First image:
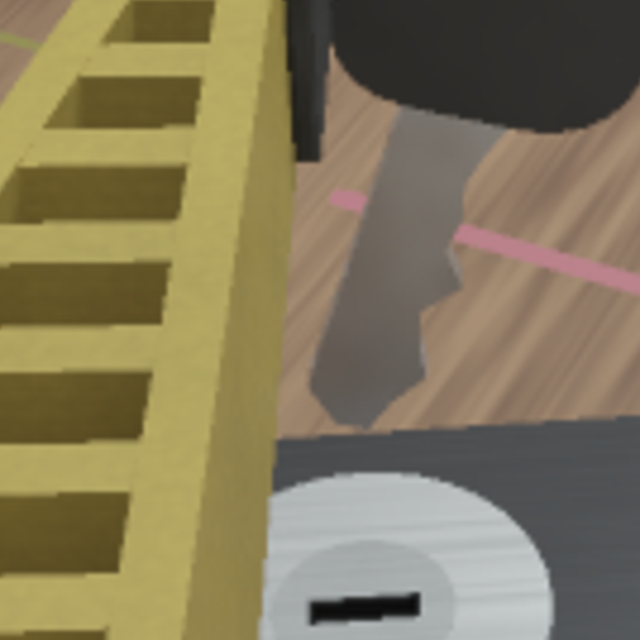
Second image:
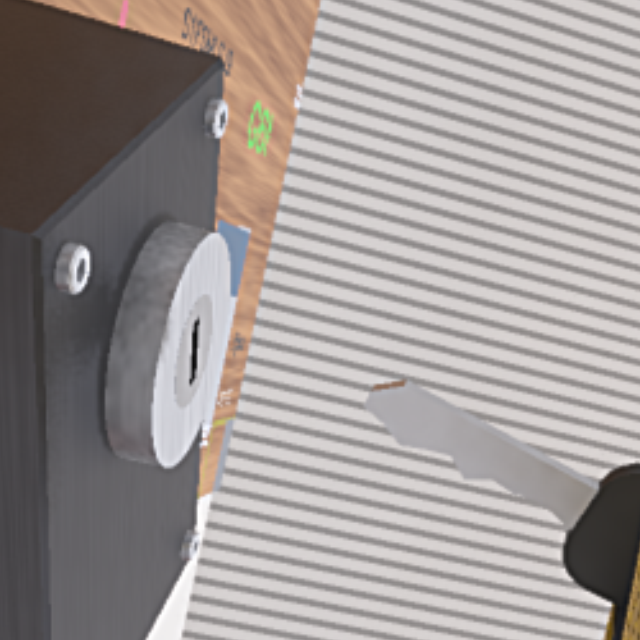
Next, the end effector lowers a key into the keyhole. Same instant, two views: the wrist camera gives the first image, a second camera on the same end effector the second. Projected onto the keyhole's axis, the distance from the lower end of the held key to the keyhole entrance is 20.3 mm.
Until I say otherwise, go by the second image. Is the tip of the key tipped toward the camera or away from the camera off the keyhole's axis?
toward

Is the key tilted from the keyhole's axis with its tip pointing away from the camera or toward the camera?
toward
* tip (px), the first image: (353, 417)
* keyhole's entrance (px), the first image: (364, 609)
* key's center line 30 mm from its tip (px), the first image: (464, 104)
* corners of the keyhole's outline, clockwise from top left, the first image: (307, 601), (420, 593), (421, 617), (307, 625)
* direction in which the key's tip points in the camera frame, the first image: [-0.32, 0.78, 0.54]
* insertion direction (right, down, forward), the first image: [-0.04, 0.83, 0.56]
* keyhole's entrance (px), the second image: (194, 351)
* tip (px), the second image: (368, 395)
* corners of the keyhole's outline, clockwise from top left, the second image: (199, 315), (195, 376), (189, 386), (192, 324)
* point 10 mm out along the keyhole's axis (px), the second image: (281, 372)
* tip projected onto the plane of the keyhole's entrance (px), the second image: (193, 352)
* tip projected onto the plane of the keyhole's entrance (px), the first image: (363, 612)

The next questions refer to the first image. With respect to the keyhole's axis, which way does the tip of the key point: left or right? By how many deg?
left, 16°

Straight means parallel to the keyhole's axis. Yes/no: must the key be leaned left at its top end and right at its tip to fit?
yes
